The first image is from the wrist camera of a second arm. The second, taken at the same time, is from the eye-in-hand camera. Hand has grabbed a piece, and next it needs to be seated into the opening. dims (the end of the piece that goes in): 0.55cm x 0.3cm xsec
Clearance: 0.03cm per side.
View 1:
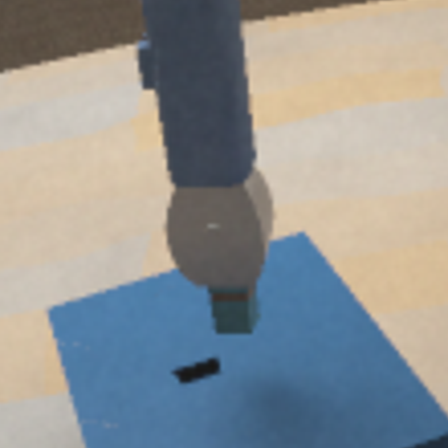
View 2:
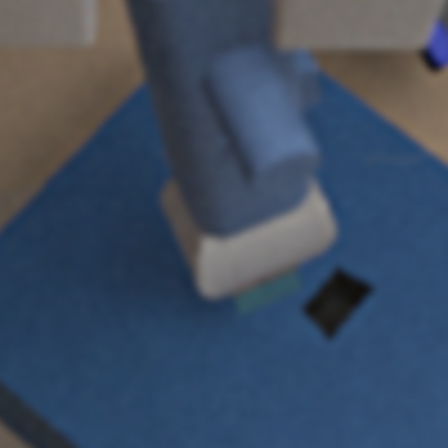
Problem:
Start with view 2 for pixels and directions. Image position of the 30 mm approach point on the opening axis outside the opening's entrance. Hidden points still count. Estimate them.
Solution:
(355, 159)
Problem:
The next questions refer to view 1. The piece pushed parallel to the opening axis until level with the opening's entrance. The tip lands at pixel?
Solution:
(246, 374)
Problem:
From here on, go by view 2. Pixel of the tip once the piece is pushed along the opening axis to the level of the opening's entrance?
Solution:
(261, 317)
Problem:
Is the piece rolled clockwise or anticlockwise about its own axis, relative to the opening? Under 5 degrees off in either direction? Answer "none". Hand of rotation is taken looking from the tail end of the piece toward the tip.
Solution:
clockwise
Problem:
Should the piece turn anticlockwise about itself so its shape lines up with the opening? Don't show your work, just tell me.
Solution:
yes
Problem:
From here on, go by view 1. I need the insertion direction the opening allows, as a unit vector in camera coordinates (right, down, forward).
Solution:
[0.11, 0.79, 0.61]
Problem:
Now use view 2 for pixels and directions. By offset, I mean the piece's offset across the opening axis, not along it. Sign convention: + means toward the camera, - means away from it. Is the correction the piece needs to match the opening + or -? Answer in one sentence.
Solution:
The correction is -.
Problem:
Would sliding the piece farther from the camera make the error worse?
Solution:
No
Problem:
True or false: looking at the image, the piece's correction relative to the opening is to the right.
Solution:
True
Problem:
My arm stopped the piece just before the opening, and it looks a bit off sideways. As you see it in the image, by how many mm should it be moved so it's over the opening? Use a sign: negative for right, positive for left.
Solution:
-6.2 mm
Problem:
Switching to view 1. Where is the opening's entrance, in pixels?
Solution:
(198, 371)
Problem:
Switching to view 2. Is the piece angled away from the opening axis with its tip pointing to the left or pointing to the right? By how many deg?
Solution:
5 degrees right
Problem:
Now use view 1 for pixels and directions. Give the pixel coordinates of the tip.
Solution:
(235, 326)
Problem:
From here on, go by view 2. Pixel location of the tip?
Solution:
(262, 287)
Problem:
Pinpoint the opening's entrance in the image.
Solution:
(335, 301)
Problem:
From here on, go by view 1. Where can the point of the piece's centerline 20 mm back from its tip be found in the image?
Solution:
(215, 182)
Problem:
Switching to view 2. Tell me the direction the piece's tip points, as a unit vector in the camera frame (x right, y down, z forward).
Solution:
[0.08, 0.44, 0.90]
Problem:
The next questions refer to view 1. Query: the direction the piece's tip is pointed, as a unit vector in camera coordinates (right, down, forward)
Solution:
[0.04, 0.75, 0.66]
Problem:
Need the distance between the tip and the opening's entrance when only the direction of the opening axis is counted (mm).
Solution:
7.3
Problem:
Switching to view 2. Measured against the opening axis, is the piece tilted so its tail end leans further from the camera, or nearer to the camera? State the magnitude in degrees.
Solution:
1 degree further
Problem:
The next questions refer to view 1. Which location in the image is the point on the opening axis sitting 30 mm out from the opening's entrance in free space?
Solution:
(149, 156)
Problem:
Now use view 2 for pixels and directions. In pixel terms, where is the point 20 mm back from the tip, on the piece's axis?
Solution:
(242, 186)
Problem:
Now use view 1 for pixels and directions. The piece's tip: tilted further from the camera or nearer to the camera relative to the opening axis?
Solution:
further
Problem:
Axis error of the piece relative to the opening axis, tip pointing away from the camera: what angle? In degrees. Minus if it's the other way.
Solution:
4
